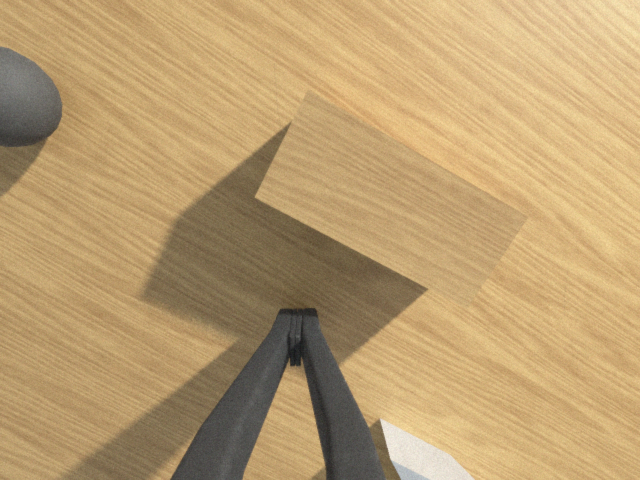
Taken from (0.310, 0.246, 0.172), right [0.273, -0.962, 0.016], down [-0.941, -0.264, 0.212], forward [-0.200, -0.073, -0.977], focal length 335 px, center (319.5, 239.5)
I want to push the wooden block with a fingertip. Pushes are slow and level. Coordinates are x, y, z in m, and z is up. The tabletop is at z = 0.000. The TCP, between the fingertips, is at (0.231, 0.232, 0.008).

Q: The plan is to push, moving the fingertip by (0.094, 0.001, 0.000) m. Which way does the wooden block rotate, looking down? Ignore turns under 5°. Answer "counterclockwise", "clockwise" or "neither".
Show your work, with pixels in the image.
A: The push goes from (298, 321) to (347, 143).
In the image, it goes mostly up.
The center of mass is at (384, 202). Projected to the push's height, it's at (380, 200).
The push's line passes left of the center of mass.
Pushing up, left of the center of mass, turns it clockwise.
Answer: clockwise
